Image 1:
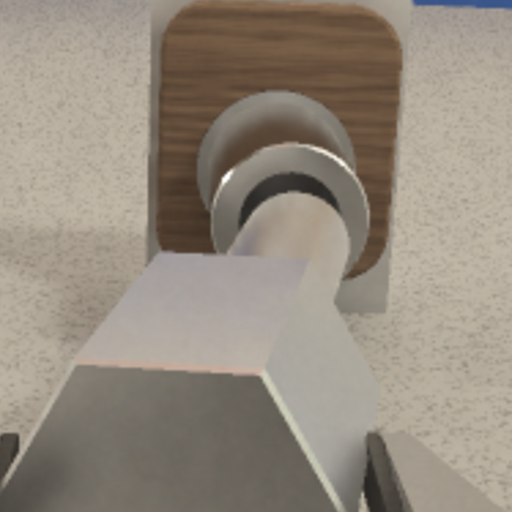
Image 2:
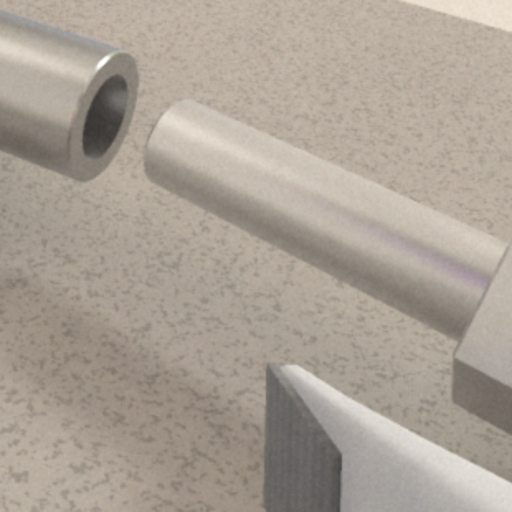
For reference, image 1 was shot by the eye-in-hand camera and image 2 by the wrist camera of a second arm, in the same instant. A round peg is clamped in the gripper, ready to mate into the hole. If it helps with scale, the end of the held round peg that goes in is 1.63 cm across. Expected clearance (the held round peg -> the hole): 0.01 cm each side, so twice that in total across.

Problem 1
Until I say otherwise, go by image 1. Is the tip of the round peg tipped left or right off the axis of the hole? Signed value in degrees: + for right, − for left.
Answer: 10.5
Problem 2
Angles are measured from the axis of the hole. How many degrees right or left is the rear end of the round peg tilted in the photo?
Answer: 10.5° left.
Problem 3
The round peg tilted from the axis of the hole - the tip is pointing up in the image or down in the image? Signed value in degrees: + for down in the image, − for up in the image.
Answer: 0.1
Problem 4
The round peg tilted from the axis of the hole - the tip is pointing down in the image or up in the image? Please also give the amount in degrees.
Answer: Down, 0.1°
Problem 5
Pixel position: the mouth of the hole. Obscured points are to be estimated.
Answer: [290, 223]
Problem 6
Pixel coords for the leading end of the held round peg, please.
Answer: [296, 243]
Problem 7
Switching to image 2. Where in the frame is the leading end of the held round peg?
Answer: [168, 140]
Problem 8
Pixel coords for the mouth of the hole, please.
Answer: [105, 117]
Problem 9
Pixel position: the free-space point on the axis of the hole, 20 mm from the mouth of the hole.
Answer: [203, 152]
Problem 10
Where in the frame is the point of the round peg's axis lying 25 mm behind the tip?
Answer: [287, 197]
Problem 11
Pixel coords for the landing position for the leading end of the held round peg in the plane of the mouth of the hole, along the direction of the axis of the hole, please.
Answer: [105, 117]
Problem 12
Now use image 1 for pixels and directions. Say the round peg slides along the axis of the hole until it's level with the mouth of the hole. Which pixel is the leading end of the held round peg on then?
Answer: [290, 223]
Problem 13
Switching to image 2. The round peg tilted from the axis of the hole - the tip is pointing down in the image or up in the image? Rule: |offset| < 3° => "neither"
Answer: Up
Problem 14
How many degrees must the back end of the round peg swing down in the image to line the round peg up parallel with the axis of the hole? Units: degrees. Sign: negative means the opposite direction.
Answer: -5.5
